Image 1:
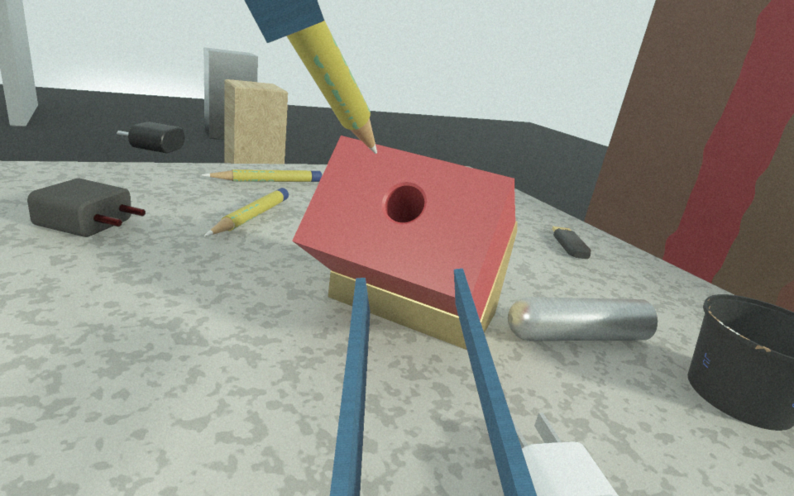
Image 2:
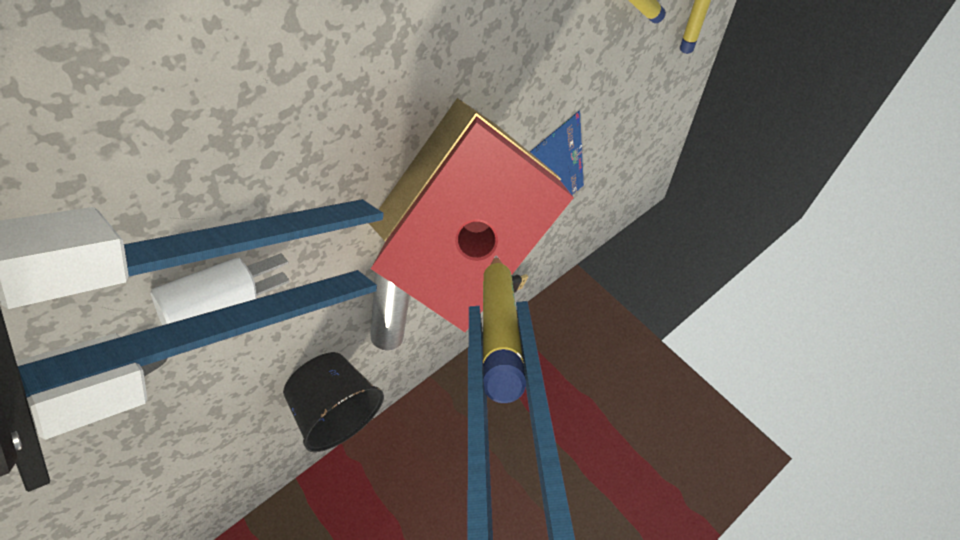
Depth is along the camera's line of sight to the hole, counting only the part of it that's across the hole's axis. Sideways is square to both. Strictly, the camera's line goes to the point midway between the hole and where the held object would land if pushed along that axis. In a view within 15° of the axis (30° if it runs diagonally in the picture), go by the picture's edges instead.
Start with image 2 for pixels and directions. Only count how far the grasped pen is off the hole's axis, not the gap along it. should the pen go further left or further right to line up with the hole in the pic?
further left
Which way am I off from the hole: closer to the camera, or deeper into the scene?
Closer to the camera.
